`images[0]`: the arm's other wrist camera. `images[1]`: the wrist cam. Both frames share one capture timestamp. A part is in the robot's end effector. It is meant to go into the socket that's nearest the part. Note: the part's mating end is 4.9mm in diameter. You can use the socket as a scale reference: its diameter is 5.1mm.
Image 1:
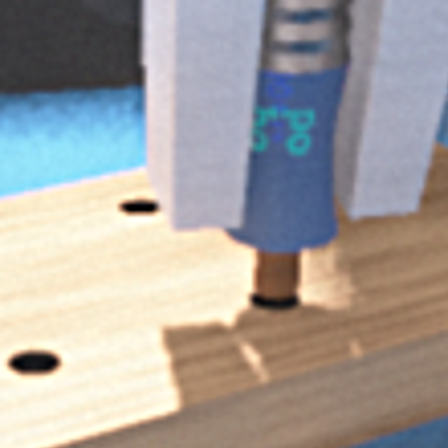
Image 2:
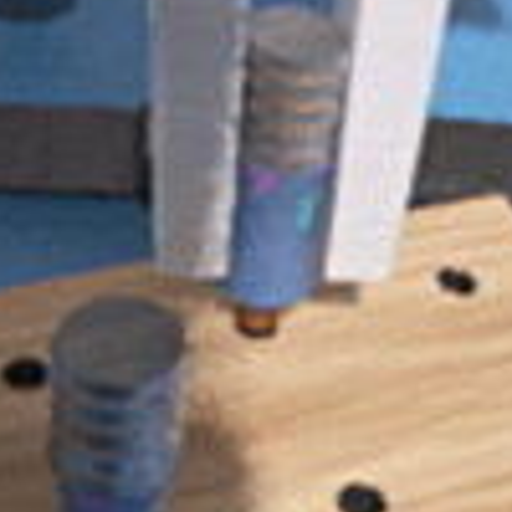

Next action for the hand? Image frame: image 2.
It's lined up and straight, so slide it straight in.
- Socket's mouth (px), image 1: (274, 298)
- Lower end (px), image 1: (276, 288)
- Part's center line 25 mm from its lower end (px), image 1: (290, 50)
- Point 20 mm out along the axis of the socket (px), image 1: (286, 113)
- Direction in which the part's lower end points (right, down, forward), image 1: [0.03, 0.87, 0.49]
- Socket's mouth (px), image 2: (255, 324)
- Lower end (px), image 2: (256, 317)
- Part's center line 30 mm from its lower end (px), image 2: (289, 98)
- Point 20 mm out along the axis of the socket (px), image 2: (276, 186)
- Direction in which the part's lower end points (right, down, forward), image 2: [-0.01, 0.68, 0.73]
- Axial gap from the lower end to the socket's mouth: 1.2 mm
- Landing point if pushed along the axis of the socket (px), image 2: (254, 324)
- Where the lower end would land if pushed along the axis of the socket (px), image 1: (275, 298)
